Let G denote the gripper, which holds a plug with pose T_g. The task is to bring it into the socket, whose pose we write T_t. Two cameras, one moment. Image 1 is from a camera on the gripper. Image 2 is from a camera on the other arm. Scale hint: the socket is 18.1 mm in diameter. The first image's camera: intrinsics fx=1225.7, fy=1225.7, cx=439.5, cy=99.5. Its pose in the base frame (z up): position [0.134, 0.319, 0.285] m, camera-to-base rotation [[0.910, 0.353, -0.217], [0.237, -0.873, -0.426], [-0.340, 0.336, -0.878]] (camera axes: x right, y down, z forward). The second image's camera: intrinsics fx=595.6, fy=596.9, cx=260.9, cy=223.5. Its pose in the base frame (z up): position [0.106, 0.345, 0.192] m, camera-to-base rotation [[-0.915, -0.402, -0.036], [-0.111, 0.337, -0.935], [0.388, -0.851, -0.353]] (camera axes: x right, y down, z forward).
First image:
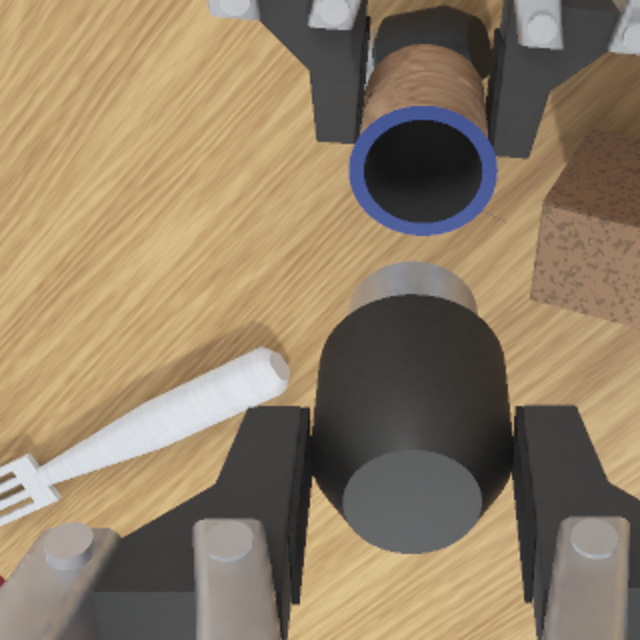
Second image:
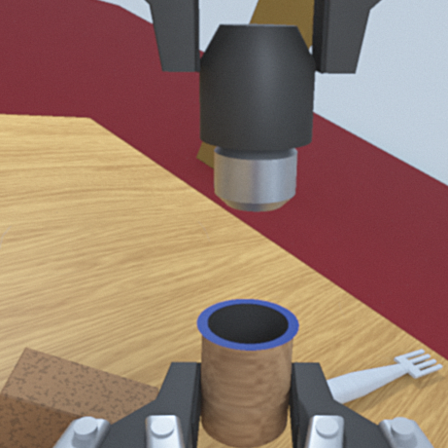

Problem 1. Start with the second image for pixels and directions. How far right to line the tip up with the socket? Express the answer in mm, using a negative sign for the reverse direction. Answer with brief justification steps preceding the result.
Tip at [254, 202], socket at [248, 322]
Gap along the axis ≈ 26.0 mm
Pushed straight in, it lands at [250, 310]
Its miss has a component of 1.7 px right
Scale that way ≈ 4.43 px/mm
Offset = 1.7 / 4.43 = 0.4 mm
Final answer: -0.4
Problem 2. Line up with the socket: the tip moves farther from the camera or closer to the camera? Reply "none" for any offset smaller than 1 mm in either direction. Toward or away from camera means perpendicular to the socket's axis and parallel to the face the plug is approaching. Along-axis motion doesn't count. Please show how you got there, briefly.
The second image: tip at [254, 202], socket at [248, 322]
The first image: tip at [412, 304], socket at [423, 172]
Let g be the gap along the axis, d the offset away from the second image's camera, and s the offset to the right in the second image
s ≈ 0.4 mm
In the second image it looks 25.5 mm out along the axis: 0.87 g + 0.49 d = 25.5
In the first image it looks 17.7 mm out along the axis: 0.49 g + 0.87 d - 0.09 s = 17.7
Solving: g = 26.1 mm, d = 5.7 mm
Final answer: closer
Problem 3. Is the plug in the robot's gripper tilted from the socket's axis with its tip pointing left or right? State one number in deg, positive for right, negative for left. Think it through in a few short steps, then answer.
Tip at [254, 202]
30 mm back along its center line: [257, 58]
If it were straight, that would be at [260, 58]
The difference has a component of 3.1 px left
At about 5.04 px/mm, that's 3.1 / 5.04 = 0.6 mm
Its tail end leans asin(0.6 / 30) = 1° that way, so its tip points right
Final answer: 1
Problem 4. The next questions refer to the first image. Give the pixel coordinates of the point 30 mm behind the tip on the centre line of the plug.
[412, 462]
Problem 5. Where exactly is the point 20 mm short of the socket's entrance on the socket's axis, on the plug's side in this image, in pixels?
[421, 244]
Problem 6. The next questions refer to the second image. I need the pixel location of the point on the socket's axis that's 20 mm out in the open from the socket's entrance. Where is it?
[251, 238]
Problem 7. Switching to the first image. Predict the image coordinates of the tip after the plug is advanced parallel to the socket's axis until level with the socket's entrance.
[416, 204]
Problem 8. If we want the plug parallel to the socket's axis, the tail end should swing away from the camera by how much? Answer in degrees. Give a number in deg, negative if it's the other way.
-1
